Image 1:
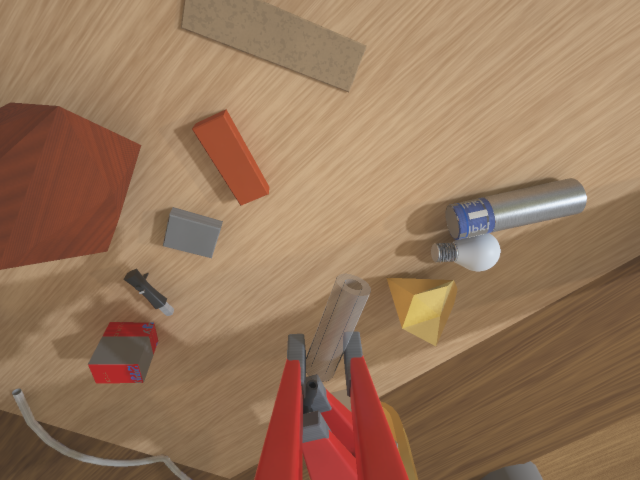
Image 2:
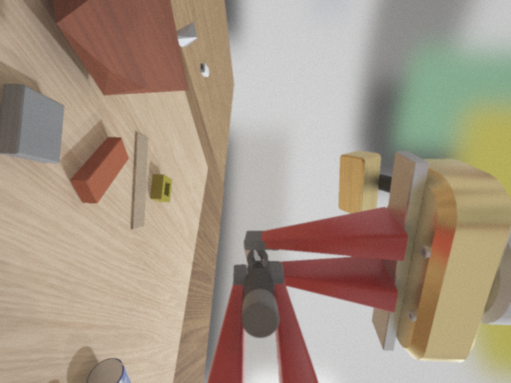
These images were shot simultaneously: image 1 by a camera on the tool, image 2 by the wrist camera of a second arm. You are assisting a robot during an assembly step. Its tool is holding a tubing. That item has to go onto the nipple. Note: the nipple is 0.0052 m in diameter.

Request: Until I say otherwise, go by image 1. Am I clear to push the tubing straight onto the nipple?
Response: Not yet. Tilt the tubing's rear end 5° towards the camera, pivoting on its leading end. Then push it straight on.
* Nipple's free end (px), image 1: (312, 384)
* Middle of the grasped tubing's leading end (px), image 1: (318, 369)
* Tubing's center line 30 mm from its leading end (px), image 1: (347, 300)
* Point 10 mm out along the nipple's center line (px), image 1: (319, 366)
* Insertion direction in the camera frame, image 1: [-0.25, 0.83, 0.50]
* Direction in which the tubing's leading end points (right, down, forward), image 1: [-0.29, 0.86, 0.42]
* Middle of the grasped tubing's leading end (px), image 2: (257, 259)
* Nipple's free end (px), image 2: (257, 265)
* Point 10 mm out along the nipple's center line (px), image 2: (257, 258)
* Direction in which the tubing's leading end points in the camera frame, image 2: [0.09, 0.03, -1.00]
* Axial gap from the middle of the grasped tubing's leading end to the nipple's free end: 8.8 mm
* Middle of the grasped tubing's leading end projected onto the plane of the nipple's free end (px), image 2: (257, 265)
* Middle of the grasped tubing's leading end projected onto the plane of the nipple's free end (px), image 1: (312, 384)
